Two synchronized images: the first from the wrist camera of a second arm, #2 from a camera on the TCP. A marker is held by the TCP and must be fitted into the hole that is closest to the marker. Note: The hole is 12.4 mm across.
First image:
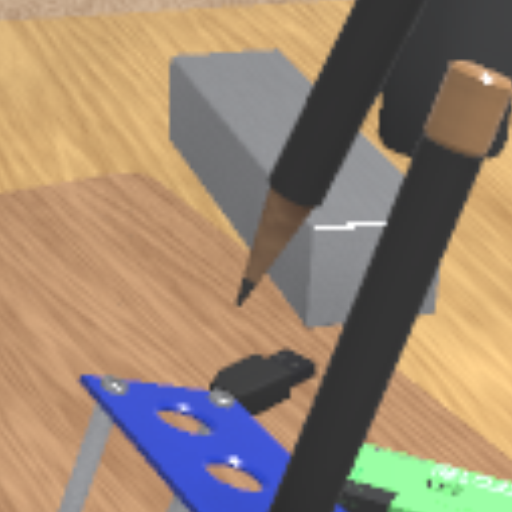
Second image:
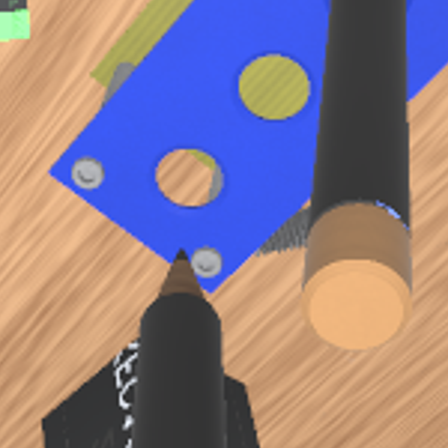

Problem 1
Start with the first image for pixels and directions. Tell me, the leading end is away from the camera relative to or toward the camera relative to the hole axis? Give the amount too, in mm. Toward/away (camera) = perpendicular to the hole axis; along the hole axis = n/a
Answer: Toward, 3 mm
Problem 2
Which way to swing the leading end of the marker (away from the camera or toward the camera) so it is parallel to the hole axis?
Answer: Toward
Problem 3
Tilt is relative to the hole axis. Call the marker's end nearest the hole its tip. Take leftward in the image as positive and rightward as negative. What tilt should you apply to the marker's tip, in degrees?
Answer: -5°
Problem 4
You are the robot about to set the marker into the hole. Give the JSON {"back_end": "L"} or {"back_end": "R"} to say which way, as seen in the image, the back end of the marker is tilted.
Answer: {"back_end": "R"}
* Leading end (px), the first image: (237, 304)
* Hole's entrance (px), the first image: (185, 418)
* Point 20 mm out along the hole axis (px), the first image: (216, 335)
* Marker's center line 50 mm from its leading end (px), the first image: (344, 92)
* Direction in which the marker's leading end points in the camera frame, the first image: [-0.41, 0.75, 0.52]
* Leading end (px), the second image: (181, 251)
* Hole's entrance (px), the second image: (188, 181)
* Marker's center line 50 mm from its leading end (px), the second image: (179, 407)
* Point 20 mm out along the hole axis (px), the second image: (174, 237)
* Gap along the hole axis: 29 mm
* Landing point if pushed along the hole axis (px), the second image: (201, 168)
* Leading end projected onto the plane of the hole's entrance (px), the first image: (192, 426)
